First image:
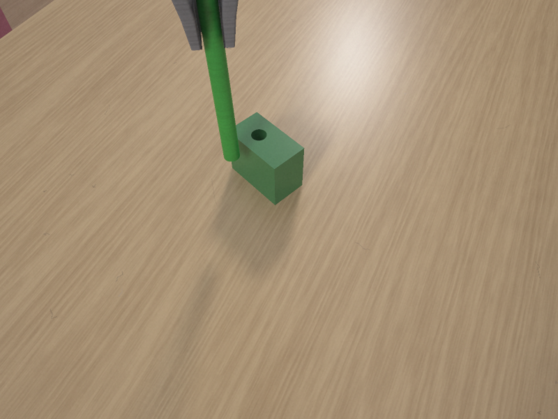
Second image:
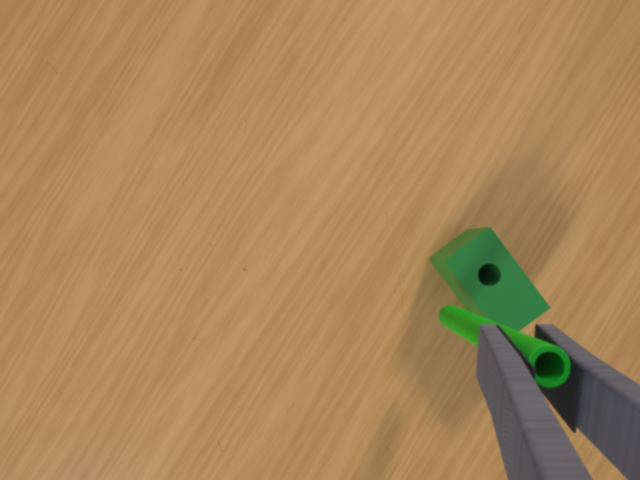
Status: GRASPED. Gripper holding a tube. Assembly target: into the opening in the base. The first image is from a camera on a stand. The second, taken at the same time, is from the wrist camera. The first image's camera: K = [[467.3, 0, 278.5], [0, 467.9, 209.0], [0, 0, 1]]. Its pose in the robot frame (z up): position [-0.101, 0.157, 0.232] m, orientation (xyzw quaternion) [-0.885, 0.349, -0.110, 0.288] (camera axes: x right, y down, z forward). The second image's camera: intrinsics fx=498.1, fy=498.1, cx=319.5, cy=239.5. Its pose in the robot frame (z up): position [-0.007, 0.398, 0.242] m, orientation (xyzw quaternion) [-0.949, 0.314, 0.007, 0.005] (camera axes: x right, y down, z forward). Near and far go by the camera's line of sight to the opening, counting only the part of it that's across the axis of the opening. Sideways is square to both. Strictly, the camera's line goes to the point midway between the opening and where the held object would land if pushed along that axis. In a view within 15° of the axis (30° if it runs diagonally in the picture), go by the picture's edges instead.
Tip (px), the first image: [231, 155]
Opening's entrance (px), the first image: [258, 134]
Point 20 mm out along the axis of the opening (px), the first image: [257, 113]
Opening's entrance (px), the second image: [489, 274]
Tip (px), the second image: [450, 316]
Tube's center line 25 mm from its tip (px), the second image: [462, 322]
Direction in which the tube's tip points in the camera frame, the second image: [0.04, 0.04, 1.00]
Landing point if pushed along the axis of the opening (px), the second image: [448, 315]
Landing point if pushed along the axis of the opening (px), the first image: [232, 158]
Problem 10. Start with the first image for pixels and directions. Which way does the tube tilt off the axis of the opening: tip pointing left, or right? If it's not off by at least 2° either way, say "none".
none
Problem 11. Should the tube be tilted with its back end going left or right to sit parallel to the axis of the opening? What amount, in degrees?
1° right
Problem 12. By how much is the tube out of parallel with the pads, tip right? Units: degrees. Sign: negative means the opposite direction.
1
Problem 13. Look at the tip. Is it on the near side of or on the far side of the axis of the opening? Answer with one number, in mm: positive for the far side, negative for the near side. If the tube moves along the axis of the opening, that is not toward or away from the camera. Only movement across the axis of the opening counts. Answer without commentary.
-19.9
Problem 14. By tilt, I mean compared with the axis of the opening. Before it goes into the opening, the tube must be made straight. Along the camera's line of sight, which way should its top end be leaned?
Toward the camera
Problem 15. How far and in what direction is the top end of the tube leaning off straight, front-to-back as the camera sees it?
2° away from the camera
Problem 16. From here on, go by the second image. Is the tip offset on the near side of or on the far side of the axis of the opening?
Near side
